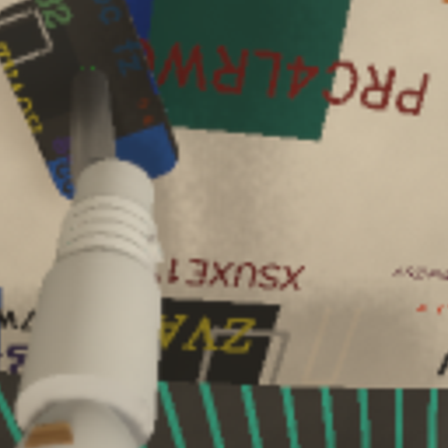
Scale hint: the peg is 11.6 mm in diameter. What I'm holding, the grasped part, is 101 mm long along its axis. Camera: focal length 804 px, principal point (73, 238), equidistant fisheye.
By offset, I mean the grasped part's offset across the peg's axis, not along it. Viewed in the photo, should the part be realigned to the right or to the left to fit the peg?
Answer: Left

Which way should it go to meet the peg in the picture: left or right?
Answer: Left

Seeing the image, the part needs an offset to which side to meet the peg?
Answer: The left

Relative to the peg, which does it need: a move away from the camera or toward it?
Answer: away

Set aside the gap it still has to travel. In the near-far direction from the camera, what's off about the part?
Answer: It's too near the camera.

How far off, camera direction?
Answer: 1.7 mm too close to the camera.

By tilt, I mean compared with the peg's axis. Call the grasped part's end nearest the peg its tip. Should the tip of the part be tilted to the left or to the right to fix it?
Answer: The tip should be tilted to the left.

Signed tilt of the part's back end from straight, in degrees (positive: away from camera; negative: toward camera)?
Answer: +7°
